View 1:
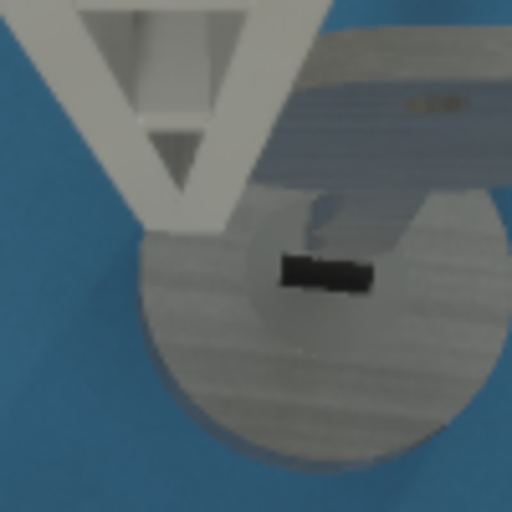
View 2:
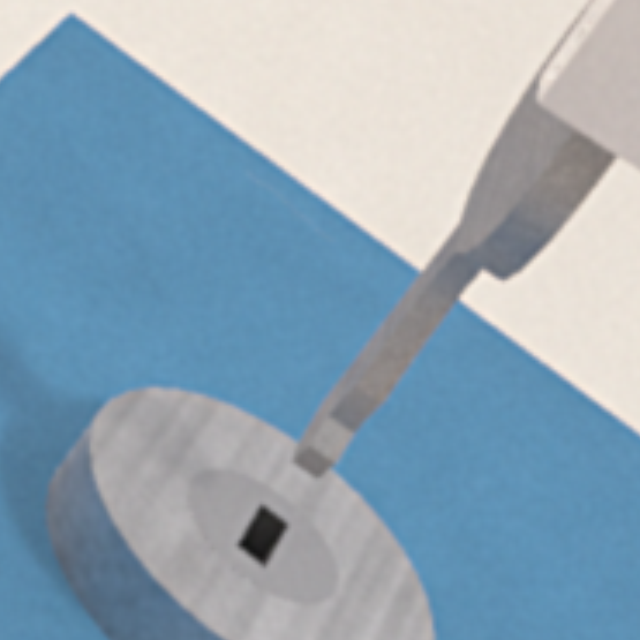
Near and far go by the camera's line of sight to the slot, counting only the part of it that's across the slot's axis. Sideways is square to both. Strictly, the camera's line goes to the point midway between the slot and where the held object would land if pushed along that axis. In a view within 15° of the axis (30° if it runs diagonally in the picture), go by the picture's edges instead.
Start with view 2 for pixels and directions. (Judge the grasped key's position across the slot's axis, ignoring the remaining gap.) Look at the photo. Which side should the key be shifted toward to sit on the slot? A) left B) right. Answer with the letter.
B
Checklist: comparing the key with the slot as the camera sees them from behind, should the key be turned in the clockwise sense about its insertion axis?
Yes
